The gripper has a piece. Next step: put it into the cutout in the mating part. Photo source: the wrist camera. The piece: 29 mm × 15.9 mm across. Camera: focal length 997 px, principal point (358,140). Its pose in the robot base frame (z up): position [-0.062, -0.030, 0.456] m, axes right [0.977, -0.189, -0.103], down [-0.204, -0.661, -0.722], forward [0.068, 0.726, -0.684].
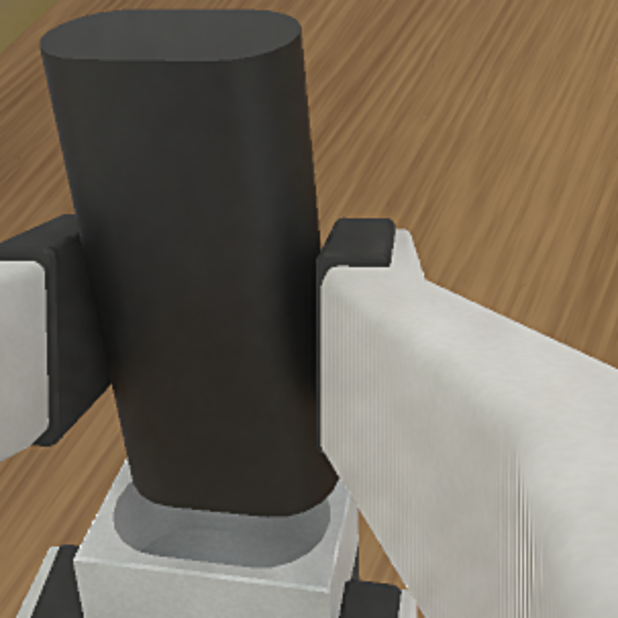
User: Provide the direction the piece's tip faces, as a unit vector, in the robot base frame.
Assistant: [-0.09, -0.28, -0.95]

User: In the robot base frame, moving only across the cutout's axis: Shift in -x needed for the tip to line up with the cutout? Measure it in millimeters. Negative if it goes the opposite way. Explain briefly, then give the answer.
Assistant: Move right ≈ -2.5 mm, along [0.99, 0.00, -0.14]
Move away from the camera ≈ 1.6 mm, along [-0.04, 0.96, -0.29]
x: -2.5 × 0.99 + 1.6 × -0.04 = -2.5 mm
=> +2.5

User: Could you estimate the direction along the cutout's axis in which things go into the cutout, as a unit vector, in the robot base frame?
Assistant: [-0.14, -0.29, -0.95]

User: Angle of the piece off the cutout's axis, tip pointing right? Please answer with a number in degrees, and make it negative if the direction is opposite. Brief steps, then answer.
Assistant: Tip at (235,467)
50 mm back along its center line: (185,138)
If it were straight, that would be at (205,135)
The difference has a component of 19.5 px left
At about 8.84 px/mm, that's 19.5 / 8.84 = 2.2 mm
Its back end leans asin(2.2 / 50) = 3° that way, so its tip points right
=> +3

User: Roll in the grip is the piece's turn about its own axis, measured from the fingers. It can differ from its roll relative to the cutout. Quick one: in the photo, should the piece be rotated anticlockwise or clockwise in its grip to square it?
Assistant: It should be rotated anticlockwise in its grip.

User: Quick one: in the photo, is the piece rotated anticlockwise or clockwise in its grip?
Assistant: It's rotated clockwise in its grip.

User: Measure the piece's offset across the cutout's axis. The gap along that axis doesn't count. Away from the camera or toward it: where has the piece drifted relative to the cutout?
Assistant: Toward it

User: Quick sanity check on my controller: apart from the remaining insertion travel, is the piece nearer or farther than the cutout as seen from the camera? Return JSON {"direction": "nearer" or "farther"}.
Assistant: {"direction": "nearer"}
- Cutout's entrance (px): (221,510)
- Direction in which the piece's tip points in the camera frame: [0.06, 0.90, 0.44]
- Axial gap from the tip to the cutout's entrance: 9.0 mm
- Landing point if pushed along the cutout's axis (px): (240,516)
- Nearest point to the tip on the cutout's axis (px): (216,461)
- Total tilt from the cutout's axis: 3°
